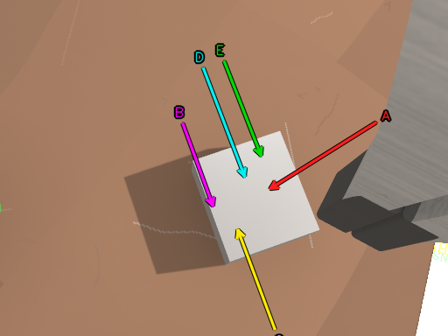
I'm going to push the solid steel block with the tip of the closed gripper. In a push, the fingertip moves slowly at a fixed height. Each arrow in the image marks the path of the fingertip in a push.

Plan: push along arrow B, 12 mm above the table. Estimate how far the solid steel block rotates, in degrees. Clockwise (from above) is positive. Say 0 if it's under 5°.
-36
